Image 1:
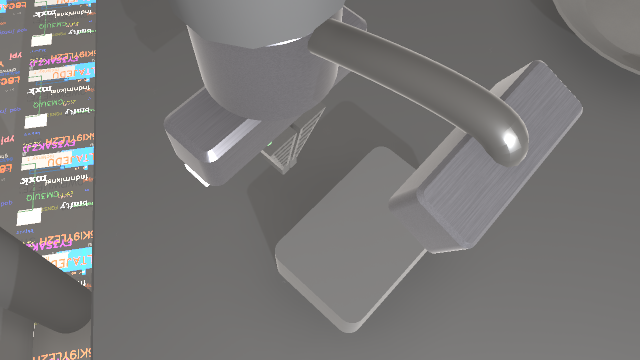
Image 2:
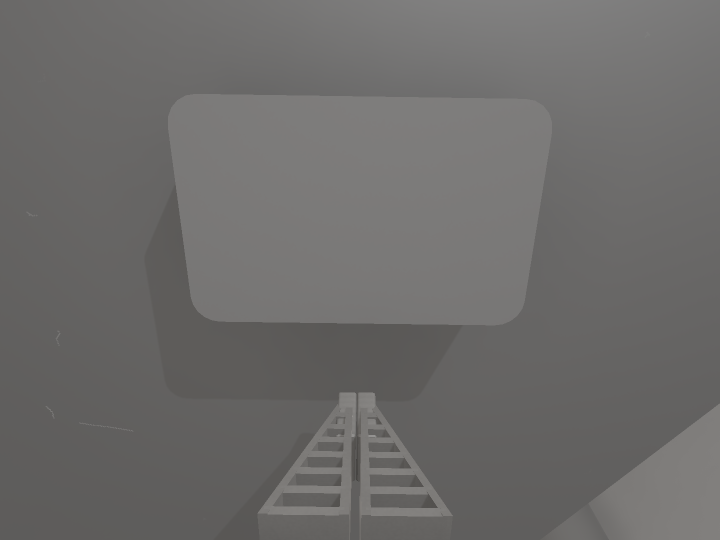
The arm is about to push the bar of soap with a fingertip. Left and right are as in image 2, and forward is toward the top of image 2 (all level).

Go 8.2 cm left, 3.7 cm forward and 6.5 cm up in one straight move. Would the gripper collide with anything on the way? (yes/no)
no
